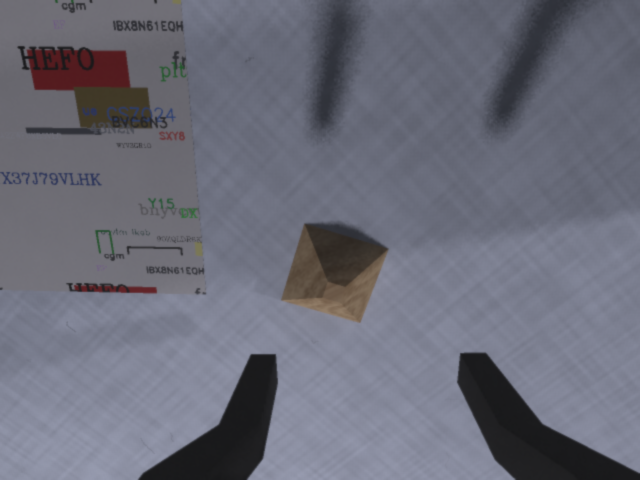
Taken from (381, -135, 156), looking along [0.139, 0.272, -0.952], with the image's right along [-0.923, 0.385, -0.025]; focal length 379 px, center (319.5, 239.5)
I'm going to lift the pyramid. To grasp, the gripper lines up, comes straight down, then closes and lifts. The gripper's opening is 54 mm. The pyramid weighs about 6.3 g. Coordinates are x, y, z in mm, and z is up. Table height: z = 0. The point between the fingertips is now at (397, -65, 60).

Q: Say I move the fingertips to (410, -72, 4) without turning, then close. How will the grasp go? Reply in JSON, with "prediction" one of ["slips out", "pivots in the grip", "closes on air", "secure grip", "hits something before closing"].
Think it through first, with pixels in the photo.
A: Open fingertips: (260, 285) and (383, 283)
Their height above the table: 4 mm
Way in: clear.
The fingers overlap it by 13 mm from their tips.
They meet a corner or a slope.
That's too steep for friction to hold.
Answer: {"prediction": "slips out"}
